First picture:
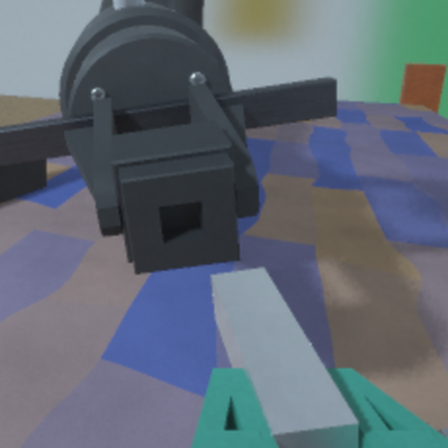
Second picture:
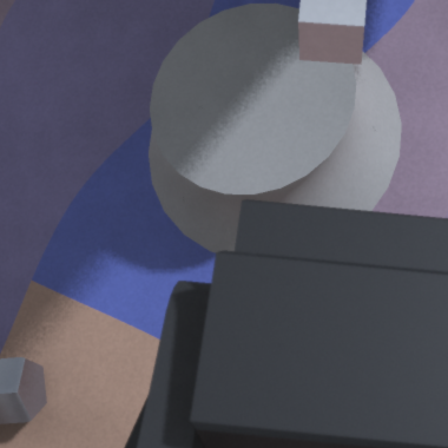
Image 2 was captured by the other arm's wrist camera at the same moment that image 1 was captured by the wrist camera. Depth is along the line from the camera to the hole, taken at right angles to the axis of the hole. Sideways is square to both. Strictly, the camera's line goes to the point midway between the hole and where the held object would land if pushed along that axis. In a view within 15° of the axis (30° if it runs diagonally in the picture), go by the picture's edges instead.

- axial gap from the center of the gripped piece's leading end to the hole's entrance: 26 mm
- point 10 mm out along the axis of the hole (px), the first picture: (190, 251)
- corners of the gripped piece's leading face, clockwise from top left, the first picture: (210, 275), (263, 267), (266, 311), (215, 319)
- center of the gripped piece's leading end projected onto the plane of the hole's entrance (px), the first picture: (203, 207)
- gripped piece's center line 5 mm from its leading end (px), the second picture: (334, 7)
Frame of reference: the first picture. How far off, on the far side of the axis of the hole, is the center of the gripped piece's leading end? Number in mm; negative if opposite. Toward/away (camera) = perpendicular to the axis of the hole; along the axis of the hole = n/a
-2
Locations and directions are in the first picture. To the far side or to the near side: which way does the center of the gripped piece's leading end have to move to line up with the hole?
far side
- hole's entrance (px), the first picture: (182, 222)
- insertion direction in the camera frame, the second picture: [-0.10, 0.93, -0.35]
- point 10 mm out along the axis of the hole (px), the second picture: (357, 175)
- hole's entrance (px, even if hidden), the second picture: (349, 254)
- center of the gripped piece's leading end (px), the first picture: (239, 293)
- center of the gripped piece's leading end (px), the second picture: (330, 43)
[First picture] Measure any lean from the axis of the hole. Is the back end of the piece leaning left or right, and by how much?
Right, 2°
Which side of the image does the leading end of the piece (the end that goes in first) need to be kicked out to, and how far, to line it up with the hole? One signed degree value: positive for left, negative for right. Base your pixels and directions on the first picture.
-2°
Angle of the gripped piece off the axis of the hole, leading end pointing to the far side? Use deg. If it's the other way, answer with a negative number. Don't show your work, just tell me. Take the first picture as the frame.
+2
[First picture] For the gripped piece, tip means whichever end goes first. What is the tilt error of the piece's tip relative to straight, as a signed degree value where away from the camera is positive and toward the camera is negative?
+2°
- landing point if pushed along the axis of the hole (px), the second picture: (308, 239)
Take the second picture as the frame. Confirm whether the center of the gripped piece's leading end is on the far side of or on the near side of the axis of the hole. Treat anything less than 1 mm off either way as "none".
near side
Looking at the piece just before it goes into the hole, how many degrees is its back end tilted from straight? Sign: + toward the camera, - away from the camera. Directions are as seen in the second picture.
+3°
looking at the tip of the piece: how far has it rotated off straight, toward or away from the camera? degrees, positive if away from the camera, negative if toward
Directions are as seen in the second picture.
+3°
